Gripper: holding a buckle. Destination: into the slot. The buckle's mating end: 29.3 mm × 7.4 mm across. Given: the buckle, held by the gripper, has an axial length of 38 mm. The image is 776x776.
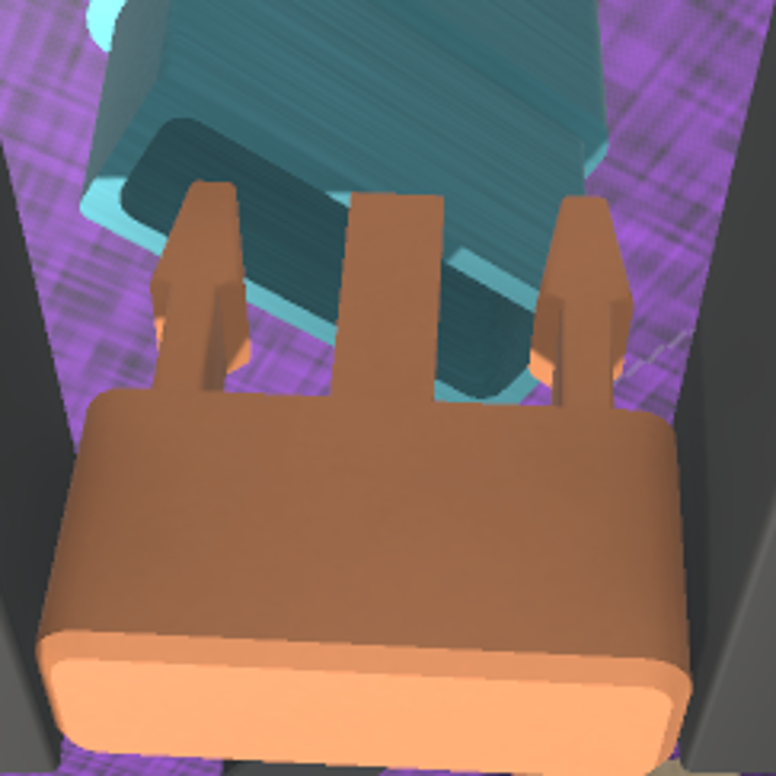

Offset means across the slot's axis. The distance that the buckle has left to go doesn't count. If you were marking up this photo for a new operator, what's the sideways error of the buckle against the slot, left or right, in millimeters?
Right, 3.3 mm

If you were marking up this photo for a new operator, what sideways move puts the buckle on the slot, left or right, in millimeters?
Left, 3.3 mm

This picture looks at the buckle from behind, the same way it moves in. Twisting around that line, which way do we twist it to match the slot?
Clockwise.

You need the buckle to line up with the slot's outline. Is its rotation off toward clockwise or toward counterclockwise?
It's off toward counterclockwise.

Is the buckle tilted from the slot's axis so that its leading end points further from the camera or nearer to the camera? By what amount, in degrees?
Further, 1 degree

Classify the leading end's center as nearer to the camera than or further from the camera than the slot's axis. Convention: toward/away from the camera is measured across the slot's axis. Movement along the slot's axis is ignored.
Nearer

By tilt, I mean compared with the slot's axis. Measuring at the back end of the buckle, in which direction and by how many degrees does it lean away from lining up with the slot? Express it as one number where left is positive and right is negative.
+2°

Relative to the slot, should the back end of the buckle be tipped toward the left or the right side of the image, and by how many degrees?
Toward the right side, 2 degrees

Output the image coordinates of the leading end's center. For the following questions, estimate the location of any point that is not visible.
(397, 237)

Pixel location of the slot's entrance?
(345, 271)

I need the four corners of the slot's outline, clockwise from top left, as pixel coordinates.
(173, 106), (565, 330), (487, 406), (109, 206)

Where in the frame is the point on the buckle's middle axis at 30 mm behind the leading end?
(368, 600)

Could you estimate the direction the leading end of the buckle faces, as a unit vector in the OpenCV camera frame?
[0.06, -0.84, 0.54]

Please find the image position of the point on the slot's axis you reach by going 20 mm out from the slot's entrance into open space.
(332, 496)

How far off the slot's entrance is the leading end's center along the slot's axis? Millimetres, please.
1.4 mm

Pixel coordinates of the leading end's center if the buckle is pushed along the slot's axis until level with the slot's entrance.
(397, 223)

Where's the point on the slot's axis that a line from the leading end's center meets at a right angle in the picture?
(344, 285)

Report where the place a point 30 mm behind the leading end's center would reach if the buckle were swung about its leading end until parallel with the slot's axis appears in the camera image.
(385, 606)
